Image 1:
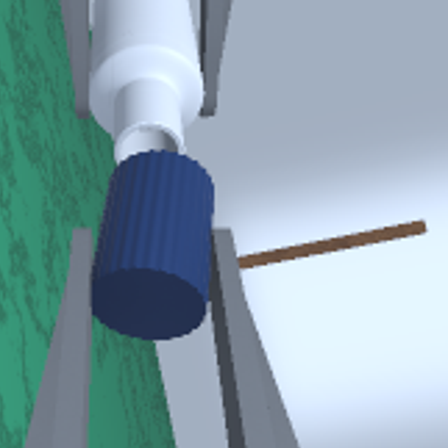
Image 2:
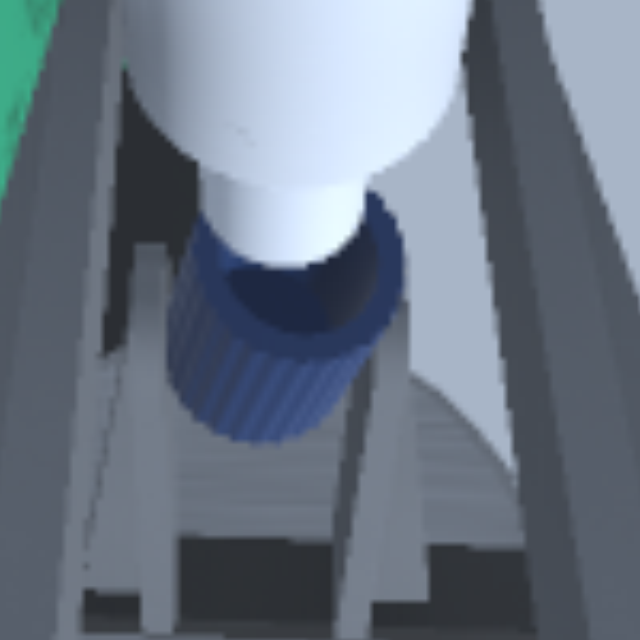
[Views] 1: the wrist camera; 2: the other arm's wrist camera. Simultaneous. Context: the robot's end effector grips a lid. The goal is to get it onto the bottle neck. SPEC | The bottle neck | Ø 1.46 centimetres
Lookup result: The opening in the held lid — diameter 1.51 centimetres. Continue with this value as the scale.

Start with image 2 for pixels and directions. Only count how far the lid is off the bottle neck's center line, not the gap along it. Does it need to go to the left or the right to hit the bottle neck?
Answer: left
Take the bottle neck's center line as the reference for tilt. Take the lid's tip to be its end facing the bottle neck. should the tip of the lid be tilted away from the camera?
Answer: yes
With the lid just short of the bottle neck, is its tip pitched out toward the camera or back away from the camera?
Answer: Out toward the camera
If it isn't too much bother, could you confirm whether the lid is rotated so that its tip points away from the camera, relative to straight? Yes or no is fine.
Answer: No
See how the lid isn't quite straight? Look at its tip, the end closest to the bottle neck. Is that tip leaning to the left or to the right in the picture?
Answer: Right
